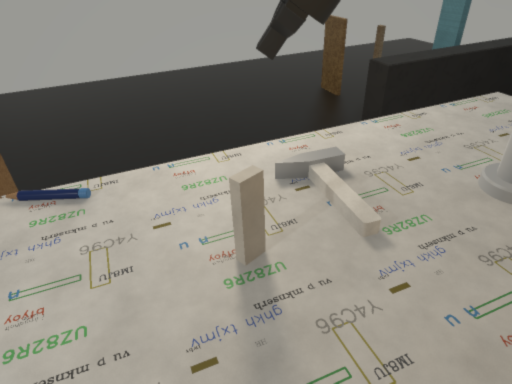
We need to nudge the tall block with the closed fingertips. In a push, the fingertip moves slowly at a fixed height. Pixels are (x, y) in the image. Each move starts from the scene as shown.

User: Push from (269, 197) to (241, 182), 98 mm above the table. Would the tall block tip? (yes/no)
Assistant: yes

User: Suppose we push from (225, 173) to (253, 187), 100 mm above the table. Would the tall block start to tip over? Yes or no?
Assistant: Yes

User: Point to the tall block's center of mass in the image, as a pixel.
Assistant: (248, 217)
